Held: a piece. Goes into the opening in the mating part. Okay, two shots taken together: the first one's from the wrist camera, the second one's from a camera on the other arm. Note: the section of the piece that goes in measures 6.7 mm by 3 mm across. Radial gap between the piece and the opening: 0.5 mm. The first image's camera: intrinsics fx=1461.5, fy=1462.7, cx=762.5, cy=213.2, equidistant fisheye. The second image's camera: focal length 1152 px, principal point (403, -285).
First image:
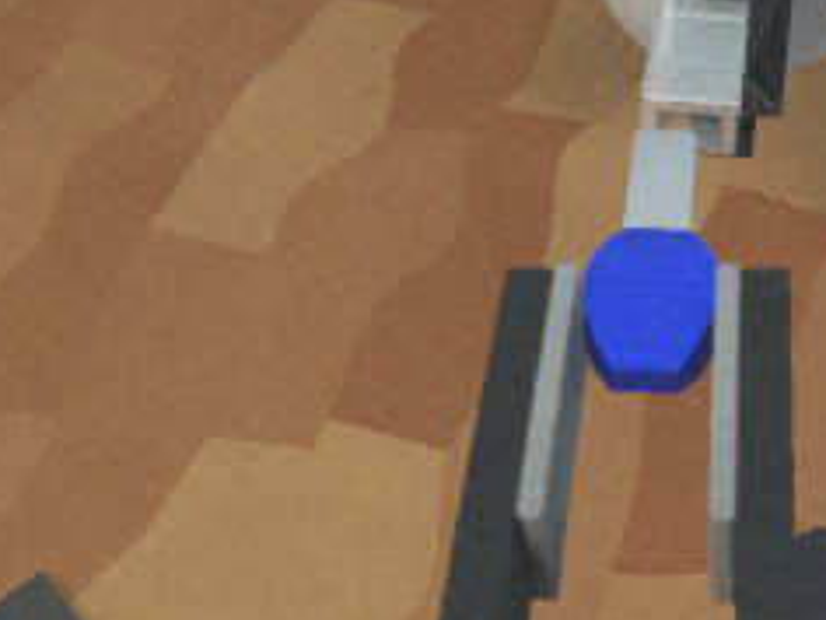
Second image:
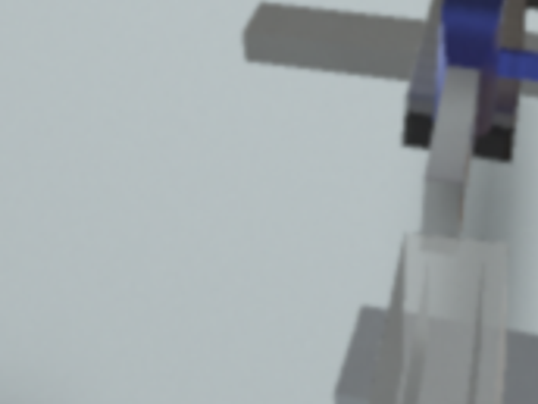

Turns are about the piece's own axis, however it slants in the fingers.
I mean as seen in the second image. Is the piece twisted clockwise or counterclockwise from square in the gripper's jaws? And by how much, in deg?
Counterclockwise, 2°

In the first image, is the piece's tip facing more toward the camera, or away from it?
Away

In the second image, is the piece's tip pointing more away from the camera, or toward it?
Toward
